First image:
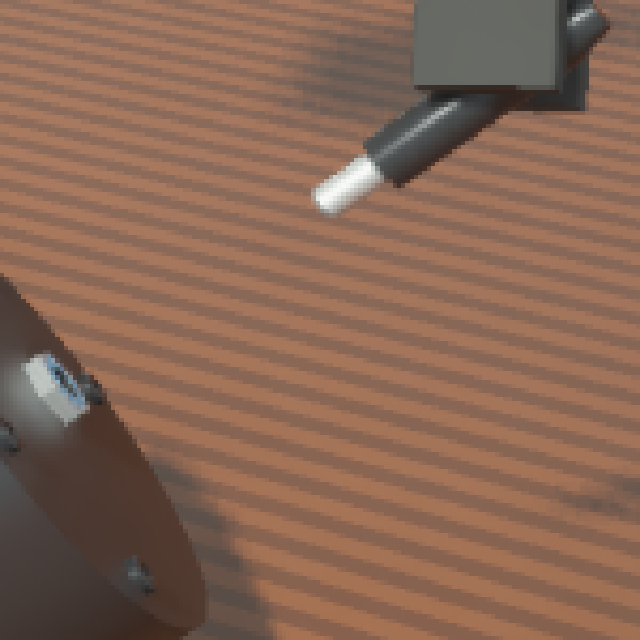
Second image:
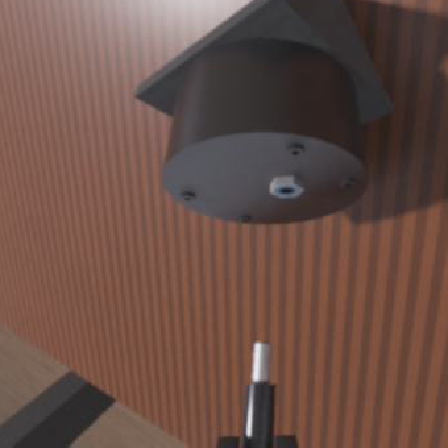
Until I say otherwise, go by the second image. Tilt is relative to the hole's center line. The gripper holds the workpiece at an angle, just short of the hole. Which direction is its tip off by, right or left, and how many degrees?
Right, 2.2 degrees
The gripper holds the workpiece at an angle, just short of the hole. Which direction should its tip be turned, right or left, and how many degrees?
Left, 2.2 degrees
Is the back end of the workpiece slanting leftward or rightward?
It slants leftward.
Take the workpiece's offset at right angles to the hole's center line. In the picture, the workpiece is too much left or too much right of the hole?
Too much left
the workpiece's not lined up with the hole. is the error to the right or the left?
to the left
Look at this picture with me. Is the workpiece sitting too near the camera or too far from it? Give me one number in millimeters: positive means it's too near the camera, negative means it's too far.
-2 mm
